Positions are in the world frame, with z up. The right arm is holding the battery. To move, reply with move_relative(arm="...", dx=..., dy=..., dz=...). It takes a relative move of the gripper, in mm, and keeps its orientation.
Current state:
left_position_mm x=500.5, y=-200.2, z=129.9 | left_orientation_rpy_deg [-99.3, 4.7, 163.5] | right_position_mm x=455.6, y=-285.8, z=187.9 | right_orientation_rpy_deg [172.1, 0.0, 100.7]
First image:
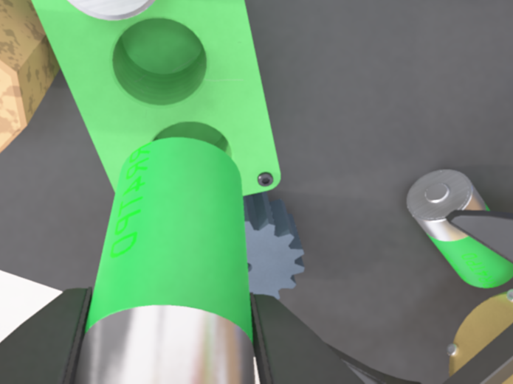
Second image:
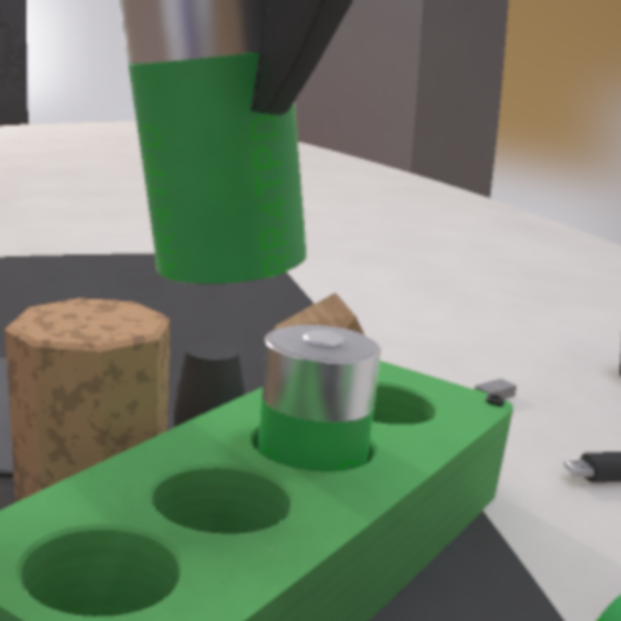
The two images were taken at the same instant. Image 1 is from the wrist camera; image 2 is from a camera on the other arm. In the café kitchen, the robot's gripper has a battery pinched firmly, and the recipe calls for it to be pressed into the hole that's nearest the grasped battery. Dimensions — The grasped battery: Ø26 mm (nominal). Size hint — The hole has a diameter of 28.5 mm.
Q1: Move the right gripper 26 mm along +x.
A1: move_relative(arm="right", dx=26.0, dy=0.0, dz=0.0)
